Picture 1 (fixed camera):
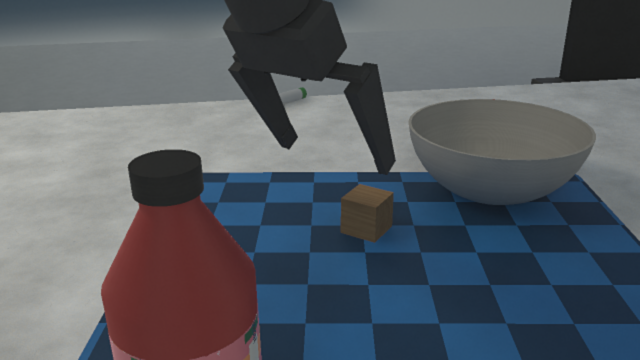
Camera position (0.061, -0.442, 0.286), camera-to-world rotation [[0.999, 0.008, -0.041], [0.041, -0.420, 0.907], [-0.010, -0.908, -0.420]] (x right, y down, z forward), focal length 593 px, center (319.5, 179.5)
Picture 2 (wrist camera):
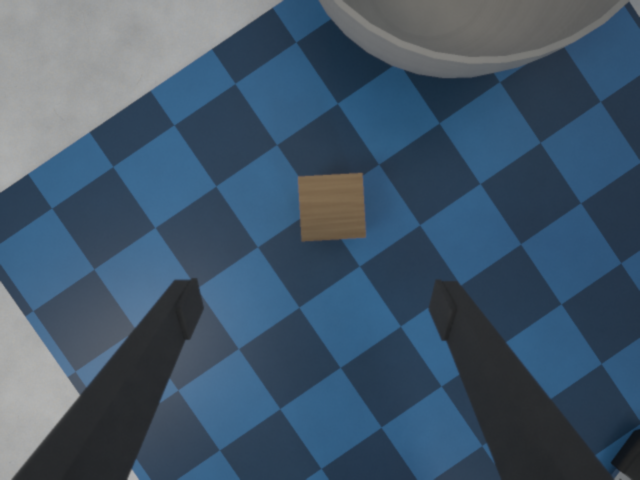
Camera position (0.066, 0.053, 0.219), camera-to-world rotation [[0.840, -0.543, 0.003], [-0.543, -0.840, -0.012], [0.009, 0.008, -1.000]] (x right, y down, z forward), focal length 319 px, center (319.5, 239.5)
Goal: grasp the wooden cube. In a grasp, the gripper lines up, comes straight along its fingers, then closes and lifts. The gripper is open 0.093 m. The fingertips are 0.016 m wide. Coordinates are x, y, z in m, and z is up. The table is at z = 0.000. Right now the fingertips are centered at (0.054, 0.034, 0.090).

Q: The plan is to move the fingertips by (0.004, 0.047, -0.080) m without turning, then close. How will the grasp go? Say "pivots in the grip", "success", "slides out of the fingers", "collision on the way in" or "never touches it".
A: collision on the way in

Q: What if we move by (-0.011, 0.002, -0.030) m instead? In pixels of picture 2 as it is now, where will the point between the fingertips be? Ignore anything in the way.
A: (295, 291)

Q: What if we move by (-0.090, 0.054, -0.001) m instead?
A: (57, 301)

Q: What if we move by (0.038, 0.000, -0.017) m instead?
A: (386, 242)

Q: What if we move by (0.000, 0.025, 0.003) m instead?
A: (282, 242)
